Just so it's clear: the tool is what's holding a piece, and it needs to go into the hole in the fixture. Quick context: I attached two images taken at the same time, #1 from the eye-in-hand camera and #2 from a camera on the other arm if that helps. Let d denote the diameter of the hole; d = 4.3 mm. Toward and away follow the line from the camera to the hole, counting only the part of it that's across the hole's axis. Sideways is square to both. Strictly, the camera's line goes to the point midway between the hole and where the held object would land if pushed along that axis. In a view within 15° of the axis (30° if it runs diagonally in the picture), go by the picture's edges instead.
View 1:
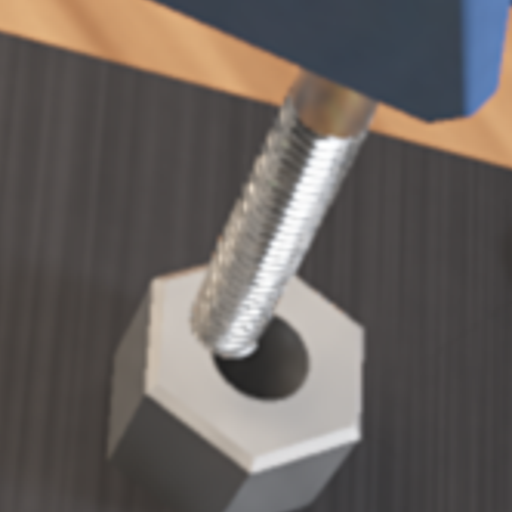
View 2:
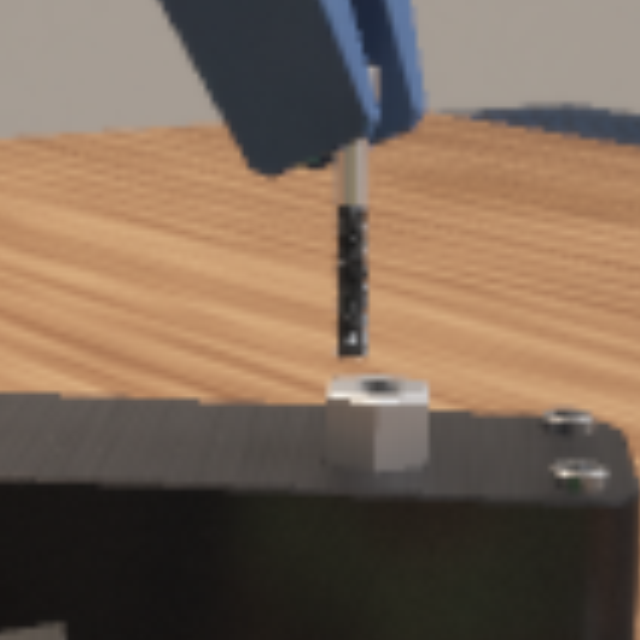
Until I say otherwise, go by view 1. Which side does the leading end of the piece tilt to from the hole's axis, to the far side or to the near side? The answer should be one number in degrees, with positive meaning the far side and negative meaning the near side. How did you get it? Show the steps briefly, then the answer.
If it were straight, the piece would be seen about 36° from end-on
It's seen about 37° from end-on
Its back end leans 37 - 36 = 1° to the far side, so its leading end points to the near side
=> -1

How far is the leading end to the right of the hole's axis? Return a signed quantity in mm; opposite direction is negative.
-1.8

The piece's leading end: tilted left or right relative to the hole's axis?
Right

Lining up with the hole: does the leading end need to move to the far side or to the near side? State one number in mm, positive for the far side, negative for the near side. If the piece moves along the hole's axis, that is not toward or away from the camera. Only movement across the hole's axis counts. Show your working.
View 1: leading end at (223,325), hole at (260,354)
View 2: leading end at (352,356), hole at (378,386)
Let g be the gap along the axis, d the offset away from view 1's camera, and s the offset to the right in view 1
s ≈ -1.8 mm
In view 1 it looks 0.1 mm out along the axis: 0.58 g + 0.81 d + 0.01 s = 0.1
In view 2 it looks 2.6 mm out along the axis: 0.97 g + 0.21 d - 0.1 s = 2.6
Solving: g = 2.9 mm, d = -1.9 mm
=> 1.9
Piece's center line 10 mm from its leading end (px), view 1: (299,169)
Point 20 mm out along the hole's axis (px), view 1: (448,51)
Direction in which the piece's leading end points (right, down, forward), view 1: [-0.35, 0.37, 0.86]
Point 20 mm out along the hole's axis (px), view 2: (384,164)
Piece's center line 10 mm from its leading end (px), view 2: (351,244)
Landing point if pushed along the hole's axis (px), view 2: (351,387)
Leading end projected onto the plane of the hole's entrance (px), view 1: (202,361)
